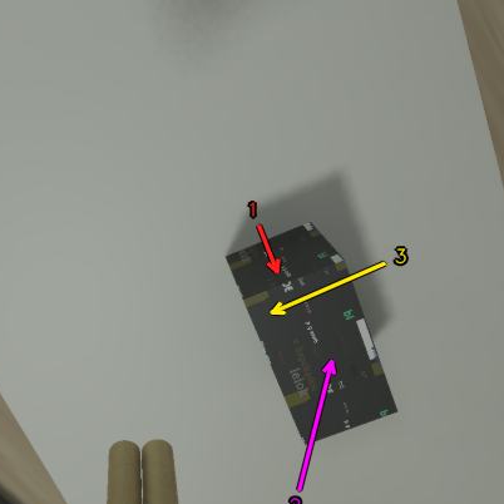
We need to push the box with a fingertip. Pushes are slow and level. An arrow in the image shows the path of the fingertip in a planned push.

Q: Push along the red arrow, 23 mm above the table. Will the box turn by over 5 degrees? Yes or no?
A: No
